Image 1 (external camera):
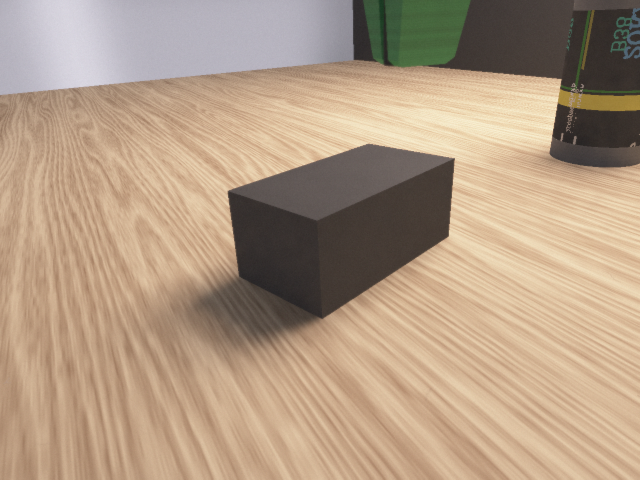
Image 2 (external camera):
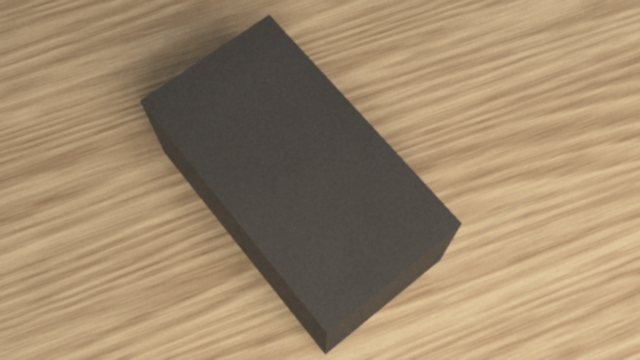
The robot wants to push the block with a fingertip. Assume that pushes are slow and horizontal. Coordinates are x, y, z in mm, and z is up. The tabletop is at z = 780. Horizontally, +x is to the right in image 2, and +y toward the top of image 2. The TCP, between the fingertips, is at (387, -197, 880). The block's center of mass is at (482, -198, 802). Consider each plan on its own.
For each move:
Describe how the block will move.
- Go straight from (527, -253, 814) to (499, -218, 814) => It slides along with almost no turn.
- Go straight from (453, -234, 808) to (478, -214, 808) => It slides, and turns counterclockwise by about 15° (seen from above).
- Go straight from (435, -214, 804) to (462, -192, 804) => It slides, and turns clockwise by about 25° (seen from above).
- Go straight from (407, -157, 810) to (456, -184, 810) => It slides along with almost no turn.
